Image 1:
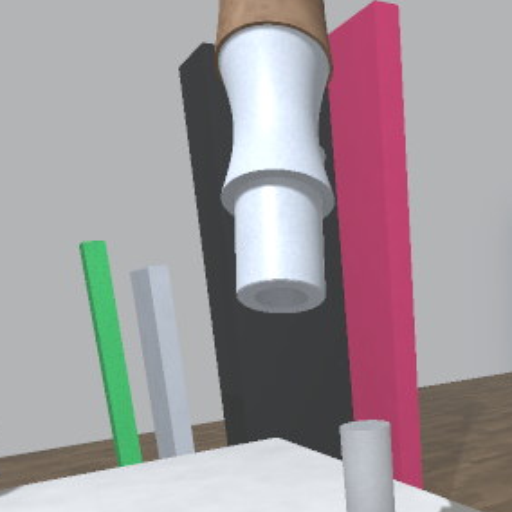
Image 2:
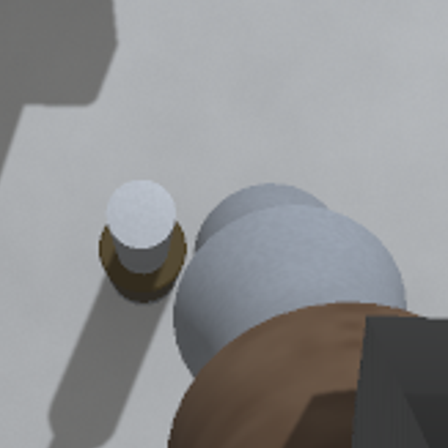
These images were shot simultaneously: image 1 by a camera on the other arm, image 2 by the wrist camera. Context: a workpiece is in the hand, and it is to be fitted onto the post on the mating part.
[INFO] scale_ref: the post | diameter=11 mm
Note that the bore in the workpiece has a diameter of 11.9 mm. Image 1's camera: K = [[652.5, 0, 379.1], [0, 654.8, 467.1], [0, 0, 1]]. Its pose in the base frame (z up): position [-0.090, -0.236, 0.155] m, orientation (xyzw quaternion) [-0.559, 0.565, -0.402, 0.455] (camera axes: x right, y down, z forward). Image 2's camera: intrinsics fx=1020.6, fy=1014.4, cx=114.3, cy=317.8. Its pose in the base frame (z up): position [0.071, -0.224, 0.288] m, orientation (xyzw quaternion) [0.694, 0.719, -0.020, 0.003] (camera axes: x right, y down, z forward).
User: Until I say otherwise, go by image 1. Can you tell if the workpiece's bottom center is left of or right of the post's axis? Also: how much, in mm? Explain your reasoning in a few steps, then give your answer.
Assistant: Bottom at (281, 298), post at (364, 425)
Gap along the axis ≈ 28.0 mm
Pushed straight on, it lands at (294, 421)
Its miss has a component of 70.0 px left
Scale that way ≈ 4.43 px/mm
Offset = 70.0 / 4.43 = 15.8 mm
=> 15.8 mm left
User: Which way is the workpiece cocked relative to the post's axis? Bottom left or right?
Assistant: Left
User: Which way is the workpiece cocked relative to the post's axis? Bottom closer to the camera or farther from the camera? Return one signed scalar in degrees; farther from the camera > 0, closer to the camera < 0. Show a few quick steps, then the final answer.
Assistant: If it were straight, the workpiece would be seen about 90° from end-on
It's seen about 112° from end-on
Its upper end leans 112 - 90 = 22° farther from the camera, so its bottom points closer to the camera
=> -22
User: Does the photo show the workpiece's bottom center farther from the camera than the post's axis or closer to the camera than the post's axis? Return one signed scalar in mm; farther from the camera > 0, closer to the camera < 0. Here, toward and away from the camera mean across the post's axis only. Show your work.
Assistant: Bottom at (281, 298), post at (364, 425)
Gap along the axis ≈ 28.0 mm
Pushed straight on, it lands at (294, 421)
Its miss has a component of 9.2 px farther from the camera
Scale that way ≈ 0.86 px/mm
Offset = 9.2 / 0.86 = 10.7 mm
=> 10.7
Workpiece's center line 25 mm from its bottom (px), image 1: (278, 191)
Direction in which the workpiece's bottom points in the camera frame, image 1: [0.05, 0.99, -0.12]
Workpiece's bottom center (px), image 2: (268, 255)
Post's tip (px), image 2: (141, 214)
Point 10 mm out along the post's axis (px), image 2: (140, 205)
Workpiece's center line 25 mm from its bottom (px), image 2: (291, 324)
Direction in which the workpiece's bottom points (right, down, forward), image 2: [0.04, -0.36, 0.93]
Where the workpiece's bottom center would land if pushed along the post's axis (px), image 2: (247, 271)
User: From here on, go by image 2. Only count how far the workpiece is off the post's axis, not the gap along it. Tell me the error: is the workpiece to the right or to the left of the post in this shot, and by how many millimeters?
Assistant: To the right, 16.8 millimeters
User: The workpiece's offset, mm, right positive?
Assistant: 16.8 mm
